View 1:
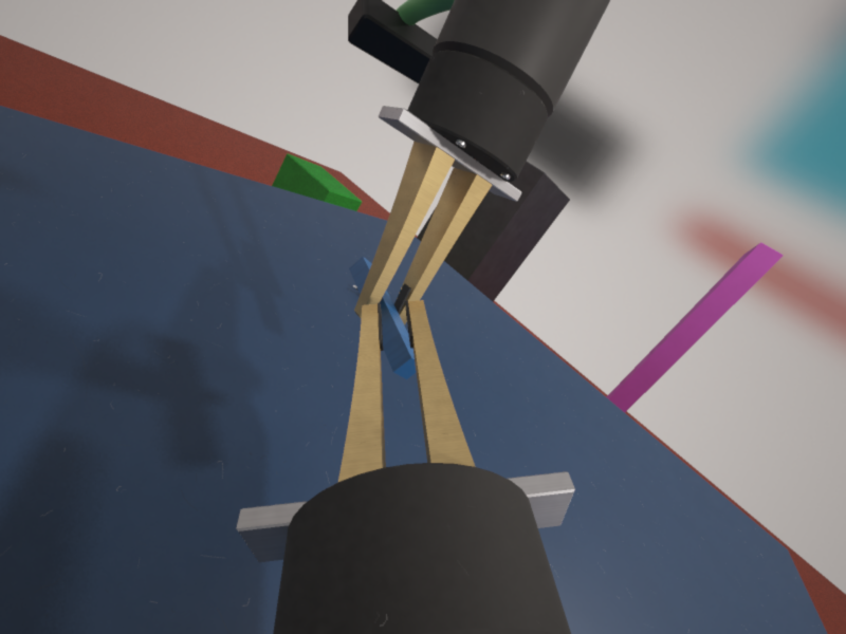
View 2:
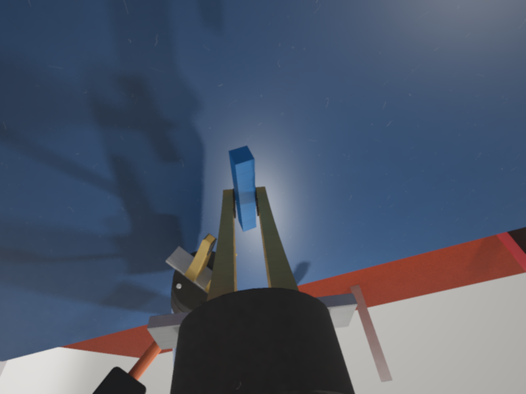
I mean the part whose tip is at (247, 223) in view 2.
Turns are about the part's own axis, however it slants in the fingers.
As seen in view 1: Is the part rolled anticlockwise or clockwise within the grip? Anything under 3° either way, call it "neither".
Clockwise
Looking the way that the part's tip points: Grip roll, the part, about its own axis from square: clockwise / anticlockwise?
Anticlockwise
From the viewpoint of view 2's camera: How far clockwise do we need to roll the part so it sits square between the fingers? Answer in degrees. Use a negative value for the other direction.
17
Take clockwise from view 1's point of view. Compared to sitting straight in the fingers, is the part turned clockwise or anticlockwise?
Clockwise
